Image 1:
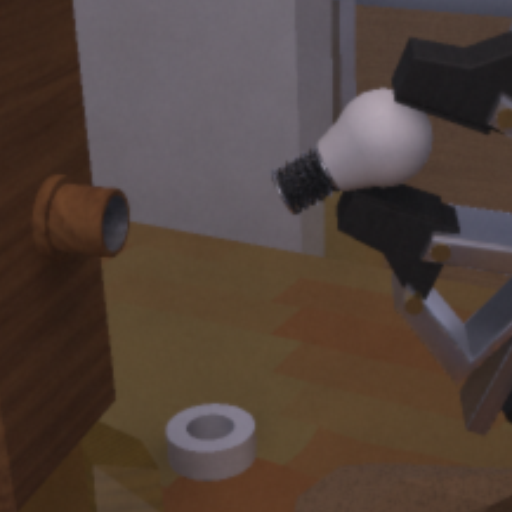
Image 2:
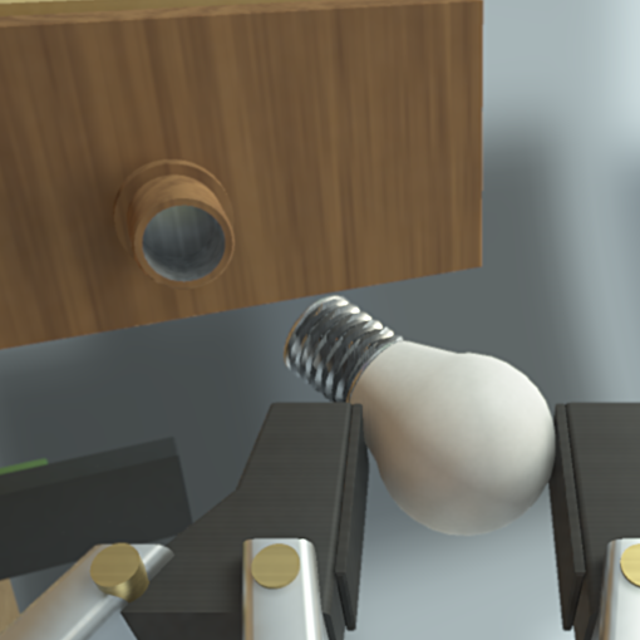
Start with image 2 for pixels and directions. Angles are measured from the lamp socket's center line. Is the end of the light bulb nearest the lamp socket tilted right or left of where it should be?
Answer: left
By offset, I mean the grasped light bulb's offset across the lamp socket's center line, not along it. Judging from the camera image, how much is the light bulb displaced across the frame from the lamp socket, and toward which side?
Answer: 11.3 mm toward the right
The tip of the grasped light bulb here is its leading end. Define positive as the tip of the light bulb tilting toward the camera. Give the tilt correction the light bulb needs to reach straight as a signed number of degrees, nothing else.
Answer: -26.1
